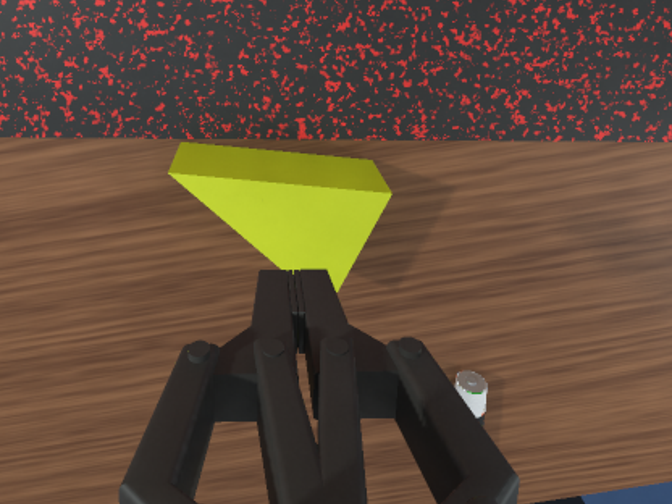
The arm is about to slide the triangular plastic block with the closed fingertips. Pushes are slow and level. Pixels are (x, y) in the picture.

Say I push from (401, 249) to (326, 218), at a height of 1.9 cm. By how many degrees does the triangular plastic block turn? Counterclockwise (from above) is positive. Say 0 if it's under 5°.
0
